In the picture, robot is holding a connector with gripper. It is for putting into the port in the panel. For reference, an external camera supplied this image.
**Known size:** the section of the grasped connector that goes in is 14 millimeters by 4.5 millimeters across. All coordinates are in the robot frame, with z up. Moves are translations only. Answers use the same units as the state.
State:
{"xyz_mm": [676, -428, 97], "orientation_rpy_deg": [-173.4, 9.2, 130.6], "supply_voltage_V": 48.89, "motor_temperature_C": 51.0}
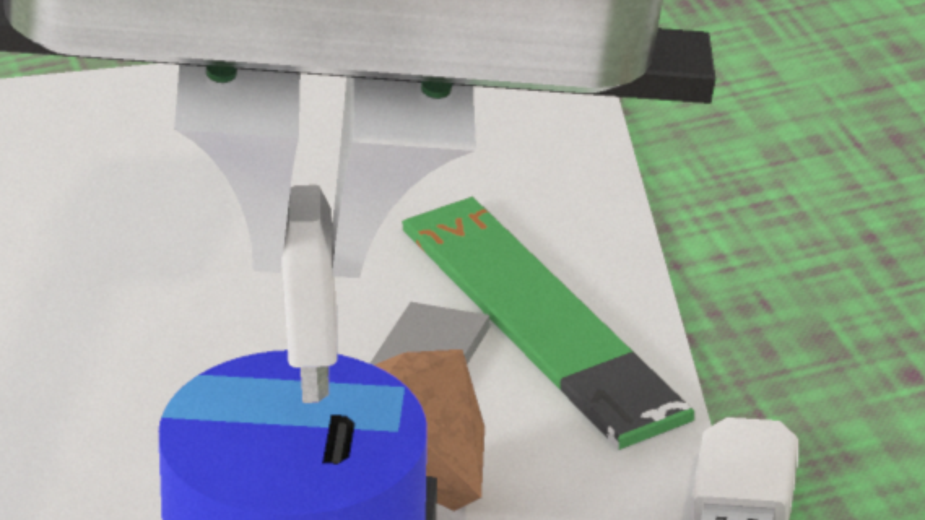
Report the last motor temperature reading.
51.0 C
